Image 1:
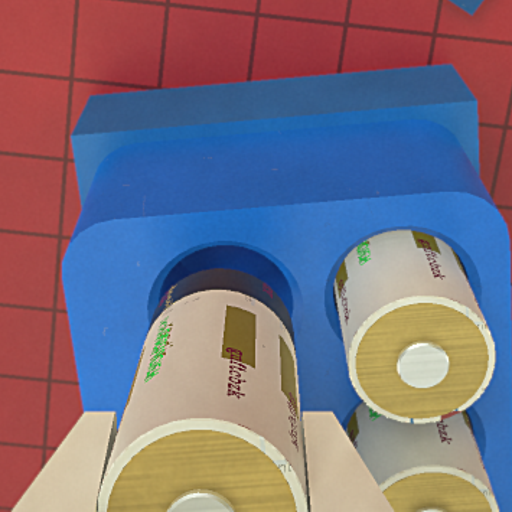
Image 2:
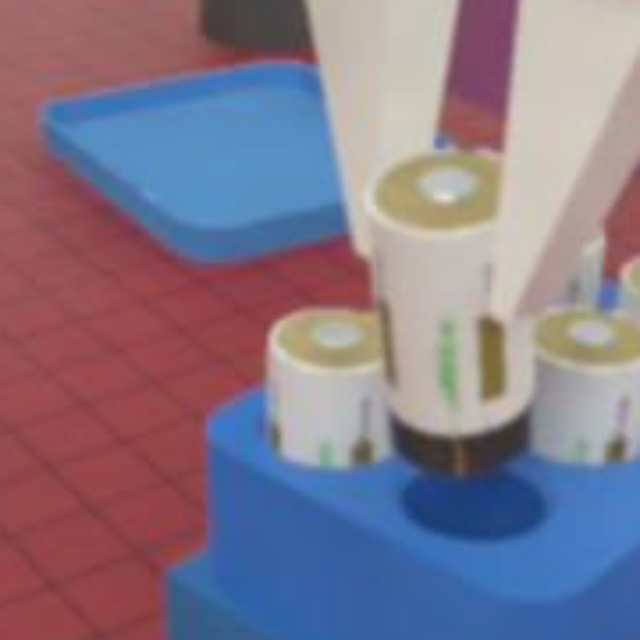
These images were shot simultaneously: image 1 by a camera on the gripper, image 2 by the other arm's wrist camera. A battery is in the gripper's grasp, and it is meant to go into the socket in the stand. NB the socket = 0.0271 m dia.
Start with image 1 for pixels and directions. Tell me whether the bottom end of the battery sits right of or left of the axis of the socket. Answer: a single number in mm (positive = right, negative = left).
-0.6
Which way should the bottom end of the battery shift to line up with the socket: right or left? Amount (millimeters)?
right, 0.6 mm
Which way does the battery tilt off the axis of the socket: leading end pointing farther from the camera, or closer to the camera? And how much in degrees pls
farther, 11.1 degrees
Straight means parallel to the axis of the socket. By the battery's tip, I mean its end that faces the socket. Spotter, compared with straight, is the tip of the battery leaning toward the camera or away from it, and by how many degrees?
Away from the camera, 11.1°
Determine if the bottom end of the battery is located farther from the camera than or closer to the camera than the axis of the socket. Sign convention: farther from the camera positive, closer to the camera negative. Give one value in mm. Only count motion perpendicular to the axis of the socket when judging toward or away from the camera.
-5.7
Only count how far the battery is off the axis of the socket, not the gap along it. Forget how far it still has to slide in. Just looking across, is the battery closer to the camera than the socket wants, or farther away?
closer
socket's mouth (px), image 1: (225, 311)
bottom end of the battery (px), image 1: (221, 339)
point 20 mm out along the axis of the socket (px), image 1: (223, 379)
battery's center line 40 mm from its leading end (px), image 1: (207, 474)
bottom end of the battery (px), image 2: (461, 429)
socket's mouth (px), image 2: (474, 493)
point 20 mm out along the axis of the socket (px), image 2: (482, 401)
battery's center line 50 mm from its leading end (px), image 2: (446, 188)
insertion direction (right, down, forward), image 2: [-0.02, 0.84, 0.55]
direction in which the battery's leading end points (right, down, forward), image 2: [0.11, 0.74, 0.66]
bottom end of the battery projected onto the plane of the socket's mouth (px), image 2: (454, 505)
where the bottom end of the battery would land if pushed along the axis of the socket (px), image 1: (223, 286)
